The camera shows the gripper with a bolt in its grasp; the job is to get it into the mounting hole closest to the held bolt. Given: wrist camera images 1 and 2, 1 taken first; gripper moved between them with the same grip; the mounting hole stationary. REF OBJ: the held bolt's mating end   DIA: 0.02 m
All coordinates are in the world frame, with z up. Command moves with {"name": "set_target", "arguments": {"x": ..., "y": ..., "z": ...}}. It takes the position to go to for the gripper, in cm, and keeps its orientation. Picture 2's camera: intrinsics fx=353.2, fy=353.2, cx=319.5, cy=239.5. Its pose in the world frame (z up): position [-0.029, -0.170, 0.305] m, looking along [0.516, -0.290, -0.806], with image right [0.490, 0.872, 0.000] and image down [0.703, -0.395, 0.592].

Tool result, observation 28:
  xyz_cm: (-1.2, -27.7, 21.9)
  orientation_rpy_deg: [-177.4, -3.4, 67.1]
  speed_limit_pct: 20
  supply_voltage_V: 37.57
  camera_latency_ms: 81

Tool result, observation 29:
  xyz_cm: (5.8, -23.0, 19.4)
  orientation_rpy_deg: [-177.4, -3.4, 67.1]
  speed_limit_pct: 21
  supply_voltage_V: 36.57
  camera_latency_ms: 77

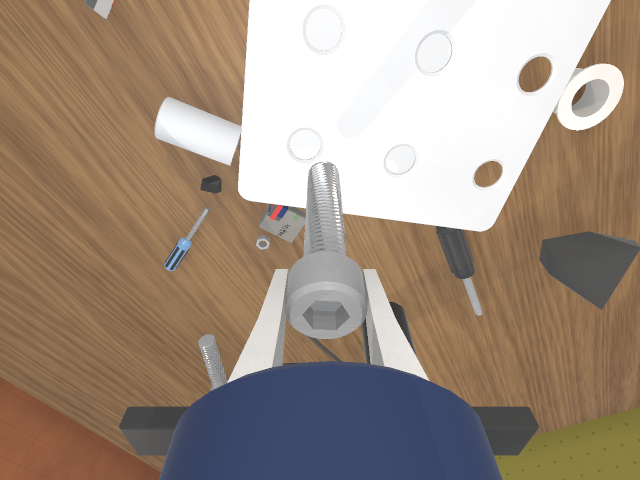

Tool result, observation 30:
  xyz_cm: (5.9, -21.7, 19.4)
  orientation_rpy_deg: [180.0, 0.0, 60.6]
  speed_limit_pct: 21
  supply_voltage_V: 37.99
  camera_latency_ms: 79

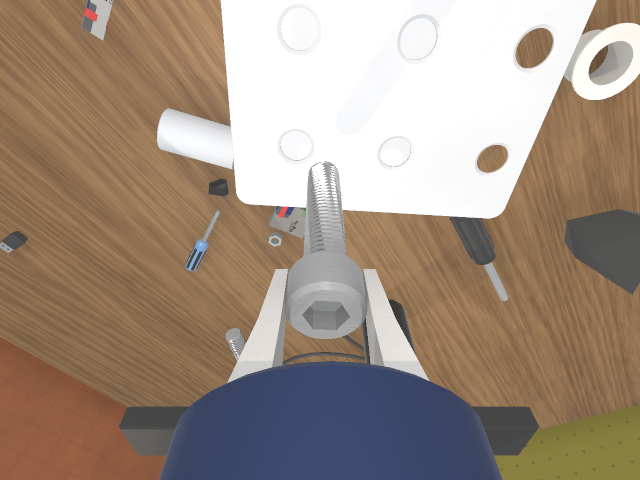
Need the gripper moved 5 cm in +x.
{"name": "set_target", "arguments": {"x": 10.9, "y": -21.7, "z": 19.4}}
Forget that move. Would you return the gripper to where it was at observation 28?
{"name": "set_target", "arguments": {"x": -1.2, "y": -27.7, "z": 21.9}}
